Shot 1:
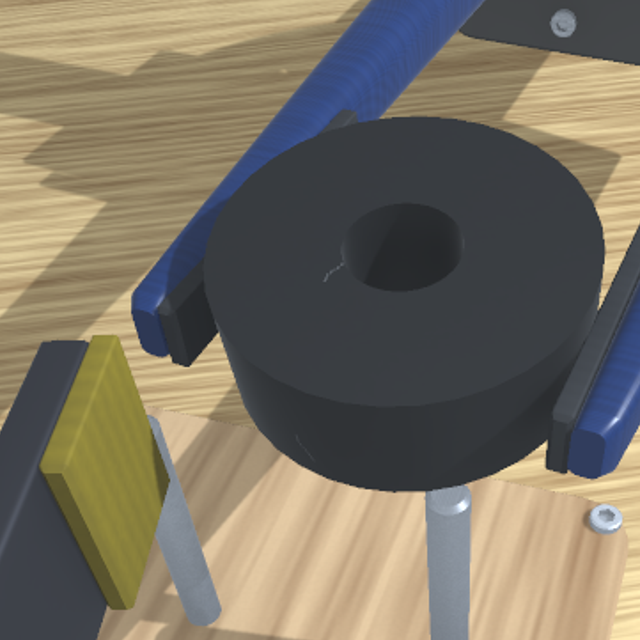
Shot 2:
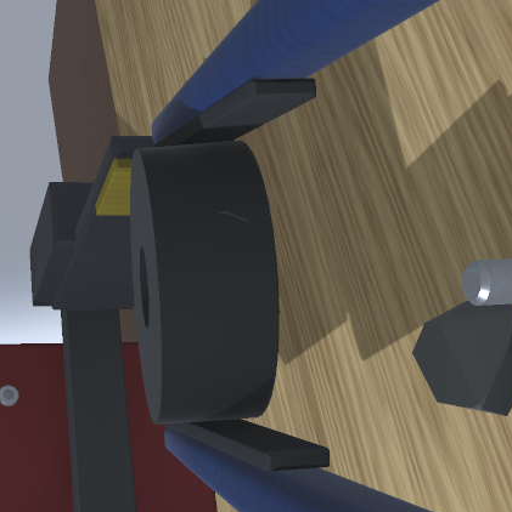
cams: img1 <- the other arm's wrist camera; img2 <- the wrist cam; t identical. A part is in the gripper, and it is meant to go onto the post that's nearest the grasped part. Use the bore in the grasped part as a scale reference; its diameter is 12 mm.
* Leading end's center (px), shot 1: (412, 342)
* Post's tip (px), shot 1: (448, 493)
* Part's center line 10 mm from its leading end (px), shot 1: (405, 277)
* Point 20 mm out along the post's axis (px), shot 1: (447, 386)
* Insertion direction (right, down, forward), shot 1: [0.02, 0.64, 0.77]
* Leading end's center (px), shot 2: (246, 279)
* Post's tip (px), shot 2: (471, 283)
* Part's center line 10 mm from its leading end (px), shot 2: (175, 284)
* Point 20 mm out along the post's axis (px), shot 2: (331, 290)
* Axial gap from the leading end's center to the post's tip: 30.2 mm
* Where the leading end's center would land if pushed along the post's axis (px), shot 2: (451, 269)
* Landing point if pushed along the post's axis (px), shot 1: (420, 513)
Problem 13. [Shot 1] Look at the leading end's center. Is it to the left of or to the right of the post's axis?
Left
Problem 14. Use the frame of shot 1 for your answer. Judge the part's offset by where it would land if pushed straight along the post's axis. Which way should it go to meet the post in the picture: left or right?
Right
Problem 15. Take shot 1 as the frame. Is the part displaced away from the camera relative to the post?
No
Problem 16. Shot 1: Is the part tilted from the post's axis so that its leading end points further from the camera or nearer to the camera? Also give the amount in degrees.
Further, 7.6°
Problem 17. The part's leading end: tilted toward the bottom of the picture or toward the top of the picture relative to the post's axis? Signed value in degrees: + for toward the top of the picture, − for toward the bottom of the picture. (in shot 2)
1.3
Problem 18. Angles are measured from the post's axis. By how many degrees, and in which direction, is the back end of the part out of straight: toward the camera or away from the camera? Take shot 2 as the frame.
7.7°, away from the camera
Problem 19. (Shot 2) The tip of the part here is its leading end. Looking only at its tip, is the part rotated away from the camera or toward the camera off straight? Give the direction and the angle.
Toward the camera, 7.7°
